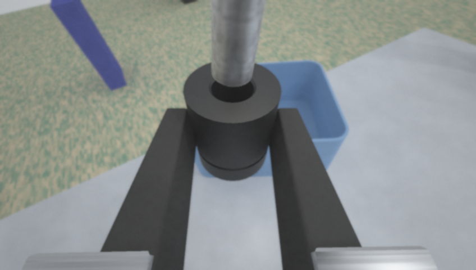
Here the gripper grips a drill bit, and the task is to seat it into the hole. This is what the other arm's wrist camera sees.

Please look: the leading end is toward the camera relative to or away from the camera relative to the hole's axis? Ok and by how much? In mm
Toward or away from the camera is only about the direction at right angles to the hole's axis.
toward, 1.4 mm
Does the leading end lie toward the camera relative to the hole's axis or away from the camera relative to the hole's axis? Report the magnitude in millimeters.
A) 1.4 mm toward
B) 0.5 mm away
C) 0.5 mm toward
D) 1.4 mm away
A
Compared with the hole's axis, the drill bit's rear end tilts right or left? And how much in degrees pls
right, 5°
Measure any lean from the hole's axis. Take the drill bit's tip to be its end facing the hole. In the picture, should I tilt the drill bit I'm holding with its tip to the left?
No
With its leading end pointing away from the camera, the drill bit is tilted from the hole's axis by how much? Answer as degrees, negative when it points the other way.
1
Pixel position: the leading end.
[231, 76]
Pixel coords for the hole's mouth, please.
[232, 86]
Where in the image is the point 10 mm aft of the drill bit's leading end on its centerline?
[235, 29]
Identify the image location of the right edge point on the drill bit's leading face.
[247, 77]
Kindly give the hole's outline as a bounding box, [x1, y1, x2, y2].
[210, 73, 254, 101]
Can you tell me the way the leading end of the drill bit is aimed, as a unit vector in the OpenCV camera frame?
[-0.10, 0.60, 0.79]
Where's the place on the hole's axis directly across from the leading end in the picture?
[232, 72]
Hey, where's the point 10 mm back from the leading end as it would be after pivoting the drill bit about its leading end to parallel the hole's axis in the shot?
[231, 29]
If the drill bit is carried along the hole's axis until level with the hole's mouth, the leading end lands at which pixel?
[231, 90]
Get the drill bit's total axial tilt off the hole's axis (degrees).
5°
